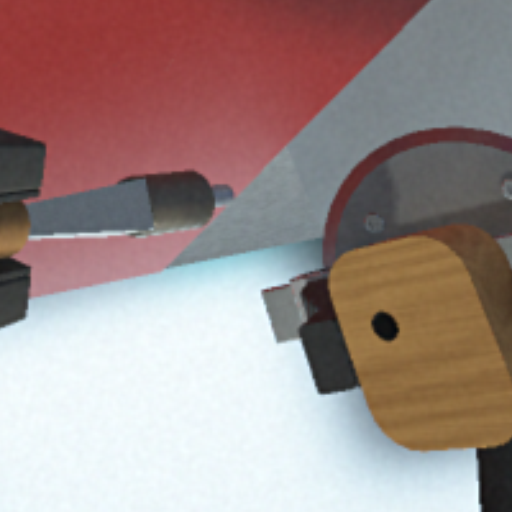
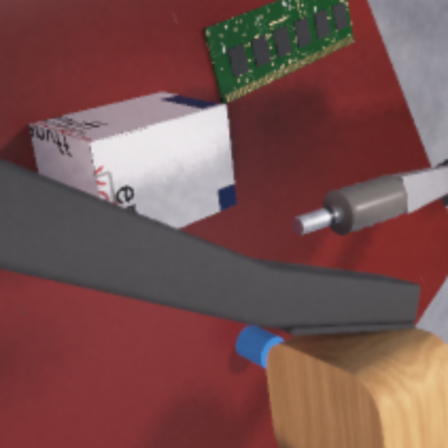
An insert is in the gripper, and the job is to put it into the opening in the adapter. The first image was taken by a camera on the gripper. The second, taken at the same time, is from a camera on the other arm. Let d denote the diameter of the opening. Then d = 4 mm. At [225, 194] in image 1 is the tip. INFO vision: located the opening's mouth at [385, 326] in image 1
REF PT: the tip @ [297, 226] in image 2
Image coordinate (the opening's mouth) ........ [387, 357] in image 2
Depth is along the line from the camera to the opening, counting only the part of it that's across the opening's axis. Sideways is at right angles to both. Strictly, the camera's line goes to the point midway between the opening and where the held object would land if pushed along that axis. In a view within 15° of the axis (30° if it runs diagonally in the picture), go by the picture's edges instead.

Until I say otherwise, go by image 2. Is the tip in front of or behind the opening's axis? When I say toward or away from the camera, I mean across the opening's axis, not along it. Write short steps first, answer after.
Image 2: tip at [297, 226], opening at [387, 357]
Image 1: tip at [225, 194], opening at [385, 326]
Let g be the gap along the axis, d the offset away from image 2's camera, and s the offset downward in image 2
s ≈ -26.2 mm
In image 2 it looks -4.6 mm out along the axis: 0.8 g - 0.59 d - 0.08 s = -4.6
In image 1 it looks -26.5 mm across the axis (down is positive): -0.81 d + 0.59 s = -26.5
Solving: g = 1.7 mm, d = 13.6 mm
Final answer: Behind
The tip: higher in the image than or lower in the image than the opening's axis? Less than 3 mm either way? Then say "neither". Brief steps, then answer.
Tip at [297, 226], opening at [387, 357]
Gap along the axis ≈ 1.8 mm
Pushed straight in, it lands at [289, 228]
Its miss has a component of 155.3 px toward the top of the picture
Scale that way ≈ 5.93 px/mm
Offset = 155.3 / 5.93 = 26.2 mm
Final answer: Higher
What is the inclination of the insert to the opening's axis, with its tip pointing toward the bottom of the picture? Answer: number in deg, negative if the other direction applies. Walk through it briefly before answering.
Tip at [297, 226]
30 mm back along its center line: [410, 189]
If it were straight, that would be at [412, 191]
The difference has a component of 2.5 px toward the top of the picture
At about 4.75 px/mm, that's 2.5 / 4.75 = 0.5 mm
Its tail end leans asin(0.5 / 30) = 1° that way, so its tip points toward the bottom of the picture
Final answer: 1
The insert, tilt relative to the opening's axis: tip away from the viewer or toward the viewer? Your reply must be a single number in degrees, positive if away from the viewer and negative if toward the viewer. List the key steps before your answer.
Tip at [297, 226]
30 mm back along its center line: [410, 189]
If it were straight, that would be at [412, 191]
The difference has a component of 1.0 px away from the viewer
At about 3.29 px/mm, that's 1.0 / 3.29 = 0.3 mm
Its tail end leans asin(0.3 / 30) = 1° that way, so its tip points toward the viewer
Final answer: -1
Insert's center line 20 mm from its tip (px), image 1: [150, 204]
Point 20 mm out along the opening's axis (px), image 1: [319, 356]
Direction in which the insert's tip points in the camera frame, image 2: [-0.71, 0.19, -0.68]
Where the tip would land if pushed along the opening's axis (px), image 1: [231, 193]
